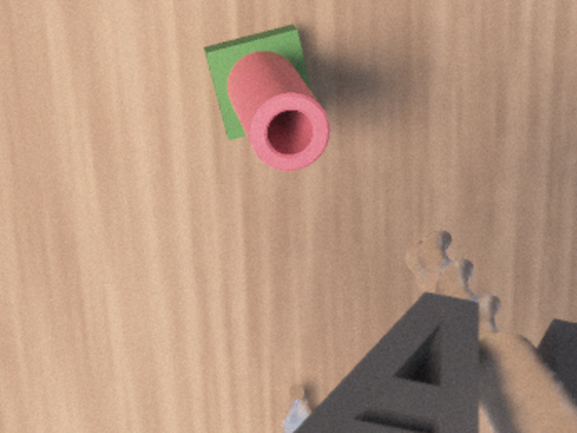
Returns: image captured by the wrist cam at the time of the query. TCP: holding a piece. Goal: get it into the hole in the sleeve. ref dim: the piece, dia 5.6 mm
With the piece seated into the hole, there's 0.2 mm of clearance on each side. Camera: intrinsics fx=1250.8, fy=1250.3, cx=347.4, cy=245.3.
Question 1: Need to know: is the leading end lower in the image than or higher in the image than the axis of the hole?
Lower
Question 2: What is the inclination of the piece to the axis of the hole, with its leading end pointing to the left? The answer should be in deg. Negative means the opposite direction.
-8.0
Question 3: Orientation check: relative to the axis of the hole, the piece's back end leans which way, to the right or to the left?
Left
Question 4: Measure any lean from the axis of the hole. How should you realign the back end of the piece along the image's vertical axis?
Tilt it down
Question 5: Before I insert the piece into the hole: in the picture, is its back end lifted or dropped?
Lifted
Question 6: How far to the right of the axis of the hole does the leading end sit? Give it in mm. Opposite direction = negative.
9
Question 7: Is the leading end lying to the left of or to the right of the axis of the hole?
Right
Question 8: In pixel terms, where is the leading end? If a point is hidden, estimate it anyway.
(428, 249)
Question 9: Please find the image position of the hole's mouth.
(290, 133)
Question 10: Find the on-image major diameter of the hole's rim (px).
47
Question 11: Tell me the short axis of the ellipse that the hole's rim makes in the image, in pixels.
44
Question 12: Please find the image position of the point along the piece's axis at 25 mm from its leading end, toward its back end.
(465, 307)
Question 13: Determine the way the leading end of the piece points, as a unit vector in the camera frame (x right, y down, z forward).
[-0.06, -0.20, 0.98]
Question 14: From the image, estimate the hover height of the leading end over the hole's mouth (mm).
36
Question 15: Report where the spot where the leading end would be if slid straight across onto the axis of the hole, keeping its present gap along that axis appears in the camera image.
(347, 229)
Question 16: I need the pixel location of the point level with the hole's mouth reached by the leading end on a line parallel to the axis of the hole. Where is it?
(356, 150)
